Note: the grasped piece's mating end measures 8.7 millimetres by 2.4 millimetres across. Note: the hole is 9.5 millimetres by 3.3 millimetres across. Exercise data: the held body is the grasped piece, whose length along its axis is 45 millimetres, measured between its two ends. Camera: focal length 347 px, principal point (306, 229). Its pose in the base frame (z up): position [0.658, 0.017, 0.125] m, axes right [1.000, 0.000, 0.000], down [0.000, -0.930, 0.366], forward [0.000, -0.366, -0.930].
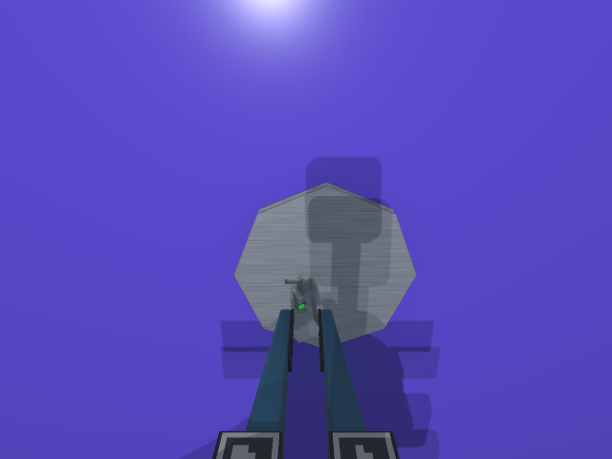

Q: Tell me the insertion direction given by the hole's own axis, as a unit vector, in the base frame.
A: [0.00, 0.00, -1.00]
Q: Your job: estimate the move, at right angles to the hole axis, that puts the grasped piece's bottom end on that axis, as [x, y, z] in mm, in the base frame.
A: [-5.7, -0.2, 0.0]
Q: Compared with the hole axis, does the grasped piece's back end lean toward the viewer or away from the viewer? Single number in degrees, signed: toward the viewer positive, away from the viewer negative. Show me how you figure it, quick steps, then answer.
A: Tip at (304, 282)
30 mm back along its center line: (305, 312)
If it were straight, that would be at (303, 316)
The difference has a component of 3.5 px toward the viewer
At about 1.83 px/mm, that's 3.5 / 1.83 = 1.9 mm
Its back end leans asin(1.9 / 30) = 4° that way, so its tip points away from the viewer
=> 4
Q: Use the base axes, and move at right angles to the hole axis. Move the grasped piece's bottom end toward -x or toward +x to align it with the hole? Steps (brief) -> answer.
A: Move to the right ≈ -5.7 mm, along [1.00, -0.04, 0.00]
Move away from the viewer ≈ 0.4 mm, along [-0.04, -1.00, 0.00]
x: -5.7 × 1.0 + 0.4 × -0.04 = -5.7 mm
=> -x
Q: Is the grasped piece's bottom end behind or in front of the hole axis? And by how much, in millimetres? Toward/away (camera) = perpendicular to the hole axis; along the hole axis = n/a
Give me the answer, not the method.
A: in front, 0.4 mm
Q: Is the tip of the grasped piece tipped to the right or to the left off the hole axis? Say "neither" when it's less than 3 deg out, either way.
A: neither
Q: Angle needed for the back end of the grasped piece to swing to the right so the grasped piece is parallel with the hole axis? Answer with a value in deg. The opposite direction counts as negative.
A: -1
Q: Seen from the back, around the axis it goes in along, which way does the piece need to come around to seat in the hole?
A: Clockwise
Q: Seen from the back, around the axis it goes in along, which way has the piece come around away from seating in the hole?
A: Counterclockwise
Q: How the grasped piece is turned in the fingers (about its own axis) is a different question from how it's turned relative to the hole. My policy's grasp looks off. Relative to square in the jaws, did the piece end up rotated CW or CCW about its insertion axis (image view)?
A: CCW
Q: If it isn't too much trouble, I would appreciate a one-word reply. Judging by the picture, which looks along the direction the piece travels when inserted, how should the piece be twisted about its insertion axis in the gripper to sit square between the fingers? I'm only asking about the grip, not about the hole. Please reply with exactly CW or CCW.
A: CW
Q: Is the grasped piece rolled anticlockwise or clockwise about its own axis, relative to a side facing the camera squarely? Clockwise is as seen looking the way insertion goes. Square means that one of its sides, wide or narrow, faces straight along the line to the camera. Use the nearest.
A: anticlockwise
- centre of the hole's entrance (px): (293, 281)
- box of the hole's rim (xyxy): [284, 279, 302, 284]
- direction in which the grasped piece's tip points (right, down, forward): [-0.02, -0.31, 0.95]
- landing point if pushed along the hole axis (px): (304, 281)
